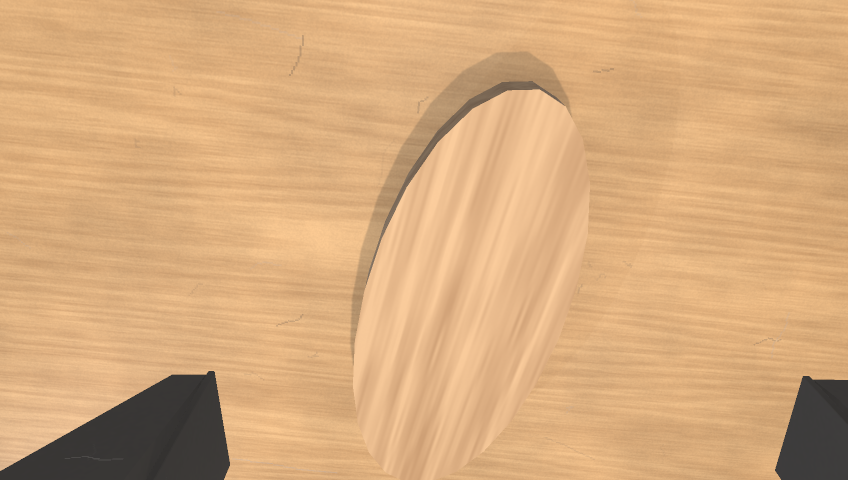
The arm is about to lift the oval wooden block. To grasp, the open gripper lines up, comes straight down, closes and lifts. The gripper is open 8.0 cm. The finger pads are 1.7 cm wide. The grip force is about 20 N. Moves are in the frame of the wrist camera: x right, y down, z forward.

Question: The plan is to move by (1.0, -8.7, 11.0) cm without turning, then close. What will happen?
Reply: The fingers miss it, and close on air.

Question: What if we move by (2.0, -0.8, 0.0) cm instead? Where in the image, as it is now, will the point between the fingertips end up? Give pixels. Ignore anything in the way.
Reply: (646, 362)

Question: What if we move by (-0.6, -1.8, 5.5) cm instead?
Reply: (446, 274)

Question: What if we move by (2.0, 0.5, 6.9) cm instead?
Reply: (545, 361)

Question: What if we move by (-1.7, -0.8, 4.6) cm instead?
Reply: (398, 319)

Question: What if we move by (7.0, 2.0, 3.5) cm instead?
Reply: (829, 469)

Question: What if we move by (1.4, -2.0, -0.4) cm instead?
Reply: (609, 285)
